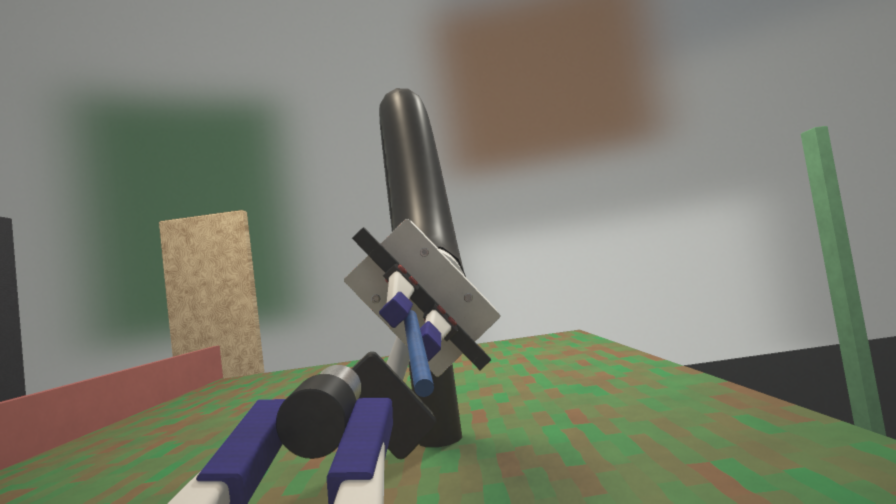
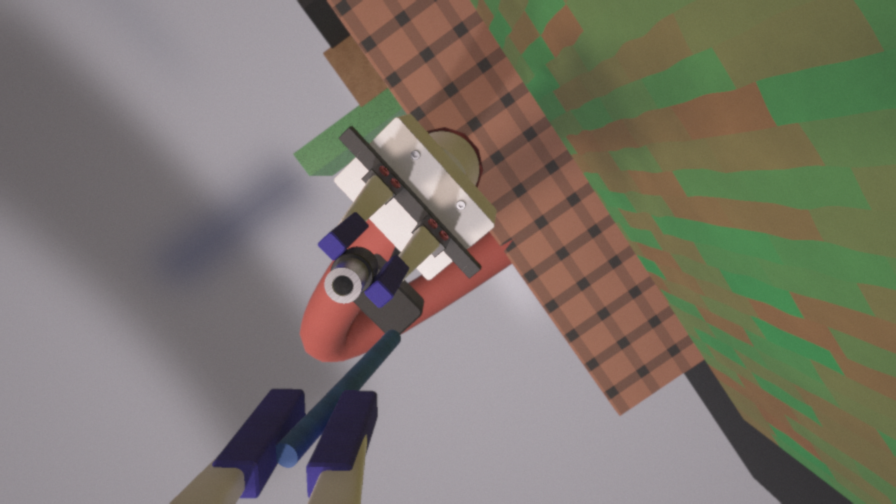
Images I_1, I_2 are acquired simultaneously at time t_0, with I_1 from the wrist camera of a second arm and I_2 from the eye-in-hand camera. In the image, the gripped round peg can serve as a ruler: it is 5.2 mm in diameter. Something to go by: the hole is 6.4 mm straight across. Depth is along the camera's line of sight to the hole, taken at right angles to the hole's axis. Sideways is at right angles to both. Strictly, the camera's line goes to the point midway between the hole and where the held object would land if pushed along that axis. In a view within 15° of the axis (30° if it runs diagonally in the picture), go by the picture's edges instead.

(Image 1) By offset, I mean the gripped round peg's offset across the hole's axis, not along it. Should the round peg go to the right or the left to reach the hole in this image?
The left
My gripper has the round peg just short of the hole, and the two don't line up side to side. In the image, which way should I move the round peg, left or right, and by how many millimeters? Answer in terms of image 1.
Left, 20.3 mm
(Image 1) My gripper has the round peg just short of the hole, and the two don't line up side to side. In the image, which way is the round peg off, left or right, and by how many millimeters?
Right, 20.3 mm
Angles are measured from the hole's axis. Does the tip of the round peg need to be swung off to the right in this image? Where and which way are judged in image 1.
No.
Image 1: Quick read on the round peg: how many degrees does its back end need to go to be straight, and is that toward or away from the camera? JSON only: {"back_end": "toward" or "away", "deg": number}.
{"back_end": "away", "deg": 4.8}
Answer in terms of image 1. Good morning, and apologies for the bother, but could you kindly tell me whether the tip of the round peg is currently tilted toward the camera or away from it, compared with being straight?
Away
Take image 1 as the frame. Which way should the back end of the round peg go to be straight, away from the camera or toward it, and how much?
Away from the camera, 4.8 degrees.
